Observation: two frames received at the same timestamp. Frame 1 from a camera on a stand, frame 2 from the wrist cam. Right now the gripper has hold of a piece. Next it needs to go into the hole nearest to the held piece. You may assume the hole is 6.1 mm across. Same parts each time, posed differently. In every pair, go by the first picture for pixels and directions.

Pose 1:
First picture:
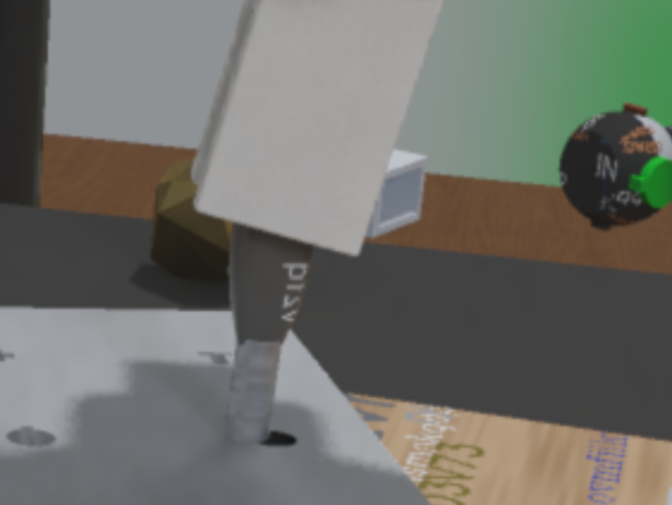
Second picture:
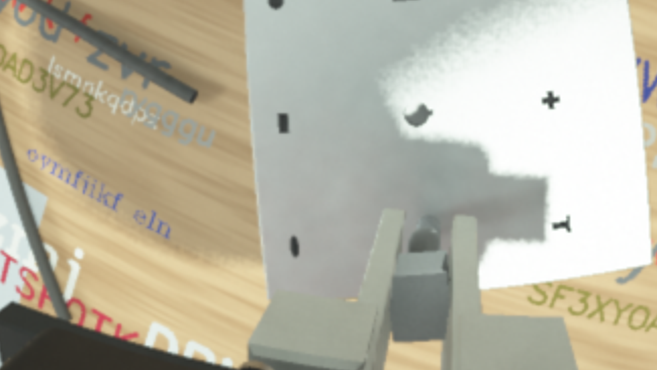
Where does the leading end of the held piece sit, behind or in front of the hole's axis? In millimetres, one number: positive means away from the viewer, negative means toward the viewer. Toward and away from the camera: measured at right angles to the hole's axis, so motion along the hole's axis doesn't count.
-0.4

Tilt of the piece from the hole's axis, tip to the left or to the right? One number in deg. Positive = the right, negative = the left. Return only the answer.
-2.1

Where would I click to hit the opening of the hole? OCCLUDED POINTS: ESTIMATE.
[273, 438]

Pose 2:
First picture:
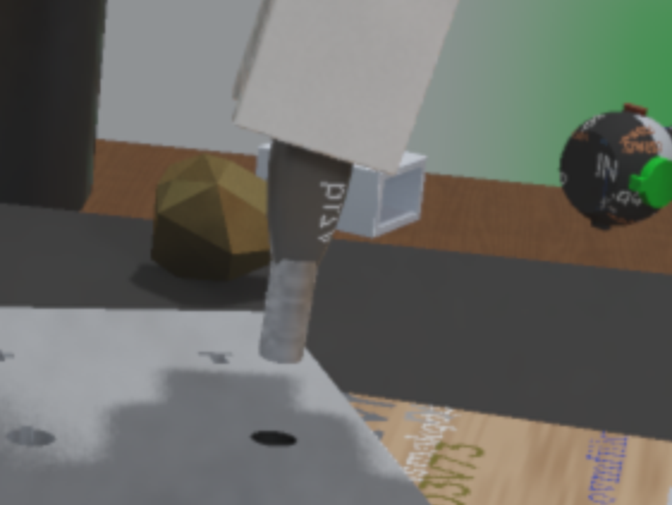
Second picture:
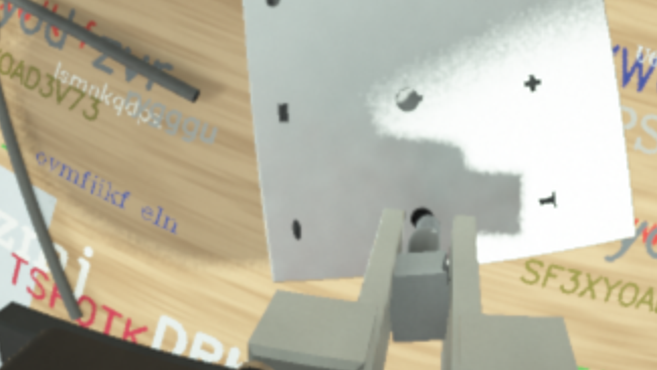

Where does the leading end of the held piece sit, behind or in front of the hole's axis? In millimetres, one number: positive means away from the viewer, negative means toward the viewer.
1.6

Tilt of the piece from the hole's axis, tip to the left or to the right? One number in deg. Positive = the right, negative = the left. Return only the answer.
-3.2

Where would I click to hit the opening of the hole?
[273, 438]

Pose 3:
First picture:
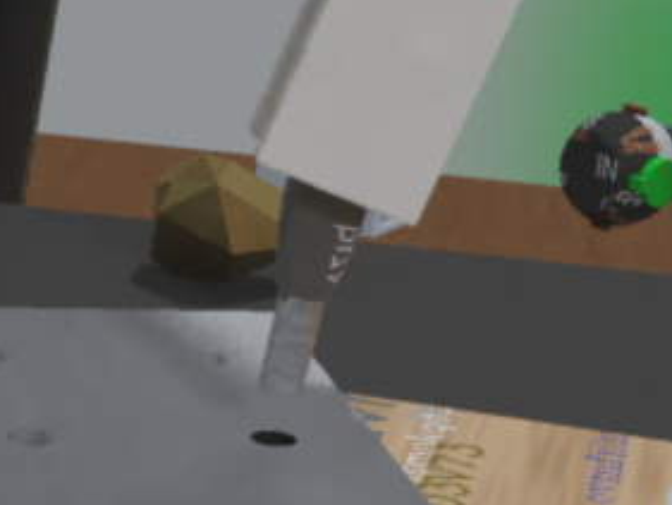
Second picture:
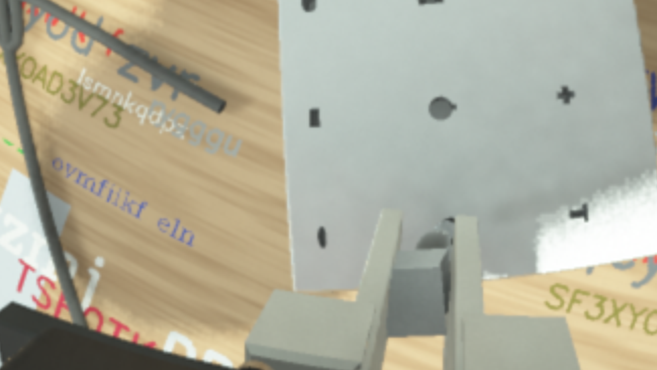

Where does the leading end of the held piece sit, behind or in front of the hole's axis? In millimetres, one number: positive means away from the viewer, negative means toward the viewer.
-1.4

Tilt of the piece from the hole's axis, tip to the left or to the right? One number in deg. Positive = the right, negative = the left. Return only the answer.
-7.3

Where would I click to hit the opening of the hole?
[273, 438]

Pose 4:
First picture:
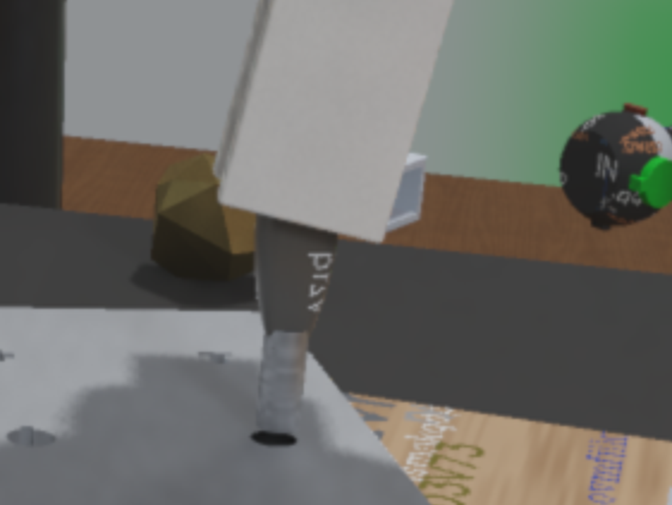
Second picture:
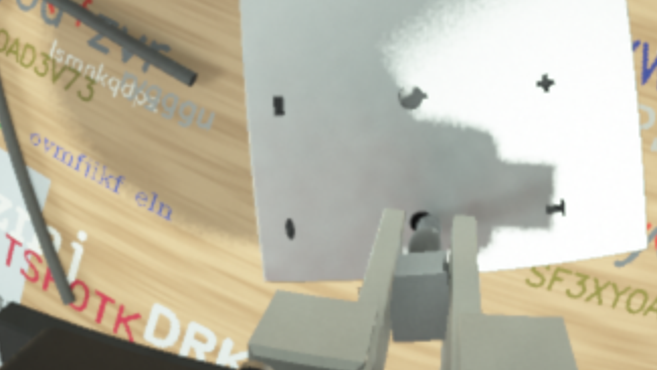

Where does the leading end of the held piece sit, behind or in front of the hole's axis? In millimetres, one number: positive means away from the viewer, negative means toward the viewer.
1.9

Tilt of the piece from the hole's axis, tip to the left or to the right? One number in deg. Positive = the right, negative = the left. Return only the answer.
0.0

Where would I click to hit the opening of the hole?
[273, 438]

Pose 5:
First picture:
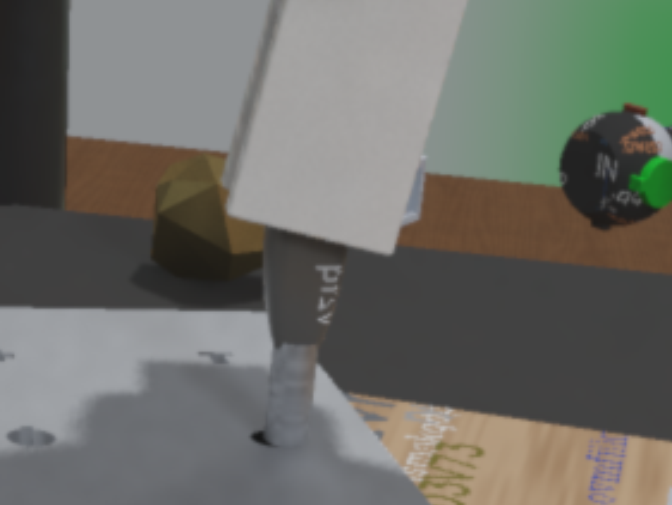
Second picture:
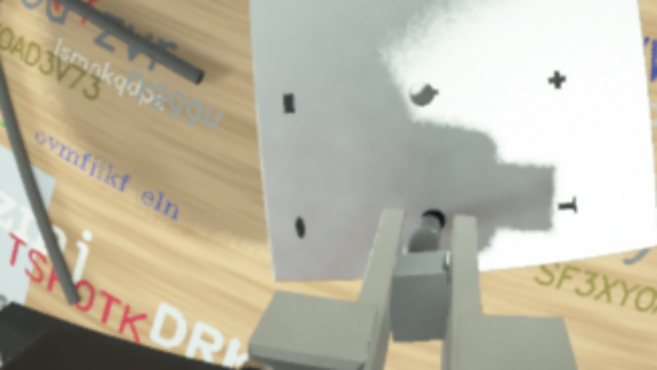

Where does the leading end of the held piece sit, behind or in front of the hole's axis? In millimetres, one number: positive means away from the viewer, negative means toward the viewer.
-0.9

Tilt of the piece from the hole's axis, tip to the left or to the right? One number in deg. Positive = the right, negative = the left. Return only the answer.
0.0

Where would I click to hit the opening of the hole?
[273, 438]
